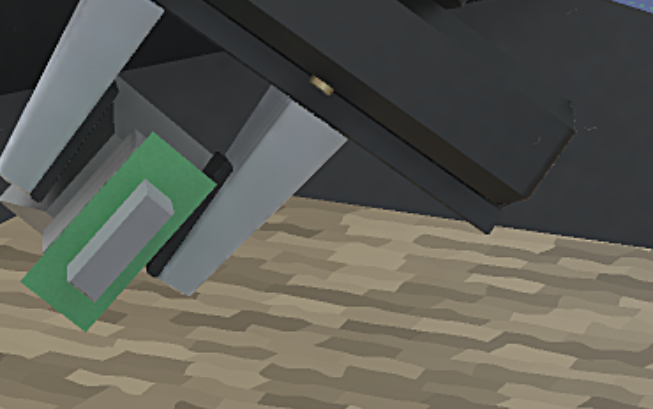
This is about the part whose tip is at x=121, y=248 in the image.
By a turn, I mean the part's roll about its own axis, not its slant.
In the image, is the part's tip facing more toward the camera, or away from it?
Toward

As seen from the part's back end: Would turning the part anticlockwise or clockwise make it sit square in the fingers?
Clockwise

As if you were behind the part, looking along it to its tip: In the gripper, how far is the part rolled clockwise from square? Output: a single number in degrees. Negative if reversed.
-6

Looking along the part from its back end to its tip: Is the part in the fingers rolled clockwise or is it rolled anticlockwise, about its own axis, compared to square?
Anticlockwise
